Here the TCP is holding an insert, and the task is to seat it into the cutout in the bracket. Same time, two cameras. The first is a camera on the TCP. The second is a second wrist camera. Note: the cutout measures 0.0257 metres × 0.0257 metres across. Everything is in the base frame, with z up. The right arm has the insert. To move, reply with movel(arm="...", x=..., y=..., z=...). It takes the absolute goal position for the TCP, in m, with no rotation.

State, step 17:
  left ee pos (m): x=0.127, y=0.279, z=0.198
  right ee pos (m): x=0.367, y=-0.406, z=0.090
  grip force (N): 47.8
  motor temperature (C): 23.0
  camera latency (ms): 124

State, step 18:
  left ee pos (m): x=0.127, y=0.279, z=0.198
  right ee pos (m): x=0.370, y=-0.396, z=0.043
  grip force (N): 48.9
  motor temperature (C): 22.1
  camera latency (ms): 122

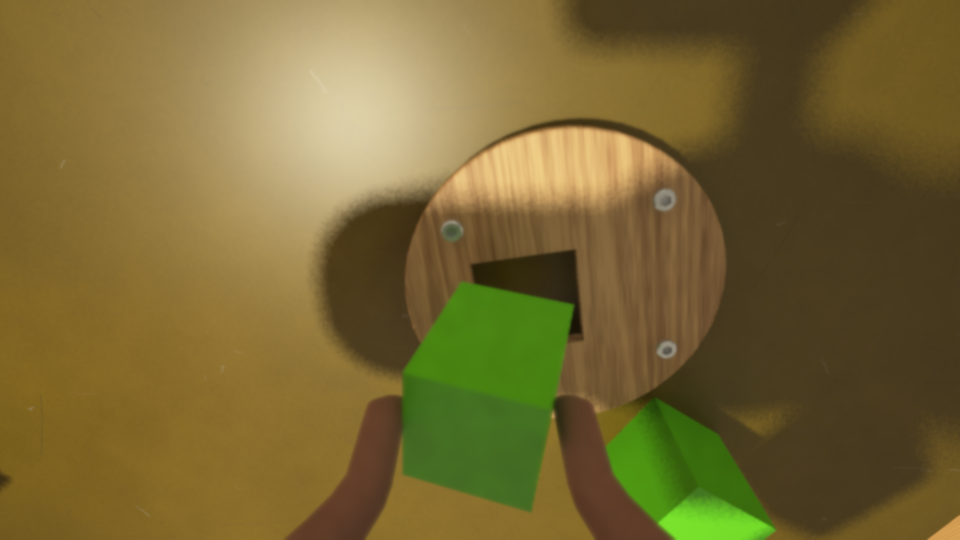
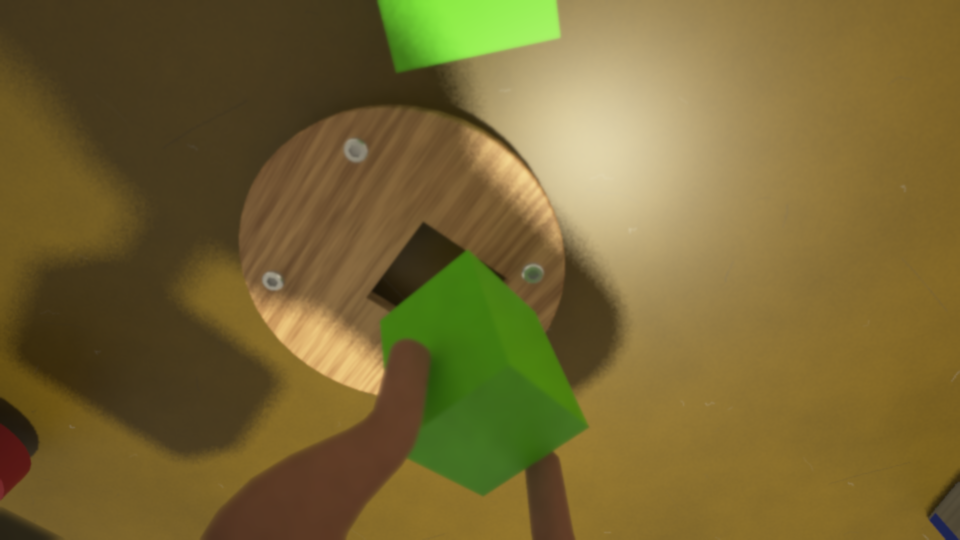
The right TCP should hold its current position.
movel(arm="right", x=0.370, y=-0.396, z=0.043)
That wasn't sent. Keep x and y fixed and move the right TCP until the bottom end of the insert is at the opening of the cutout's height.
movel(arm="right", x=0.370, y=-0.396, z=0.032)
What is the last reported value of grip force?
48.9 N
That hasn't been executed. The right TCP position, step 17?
x=0.367, y=-0.406, z=0.090
